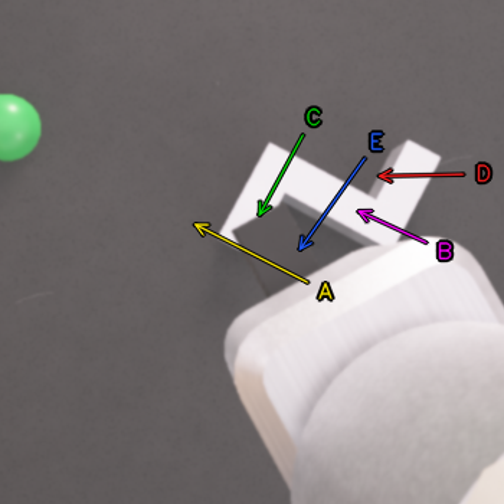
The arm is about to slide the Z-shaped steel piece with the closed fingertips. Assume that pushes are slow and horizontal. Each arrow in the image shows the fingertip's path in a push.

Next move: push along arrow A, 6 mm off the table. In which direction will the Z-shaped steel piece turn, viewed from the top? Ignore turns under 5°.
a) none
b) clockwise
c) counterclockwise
b

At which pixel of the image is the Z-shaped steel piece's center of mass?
(325, 199)

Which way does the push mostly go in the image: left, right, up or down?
left

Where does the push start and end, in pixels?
From (307, 282) to (195, 224)
